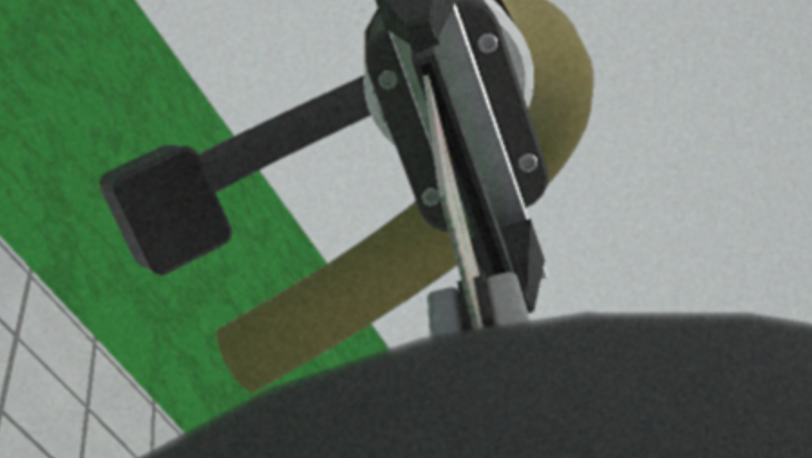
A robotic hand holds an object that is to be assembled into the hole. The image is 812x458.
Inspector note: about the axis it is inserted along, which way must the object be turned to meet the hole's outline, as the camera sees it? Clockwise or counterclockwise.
counterclockwise

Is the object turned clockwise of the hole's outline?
Yes.

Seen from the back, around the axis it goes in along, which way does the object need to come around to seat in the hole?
Counterclockwise

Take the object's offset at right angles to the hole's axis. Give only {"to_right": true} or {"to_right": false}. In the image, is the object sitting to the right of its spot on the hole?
{"to_right": false}

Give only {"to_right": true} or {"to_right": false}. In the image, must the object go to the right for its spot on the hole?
{"to_right": true}

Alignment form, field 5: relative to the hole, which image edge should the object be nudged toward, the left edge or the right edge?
Right edge
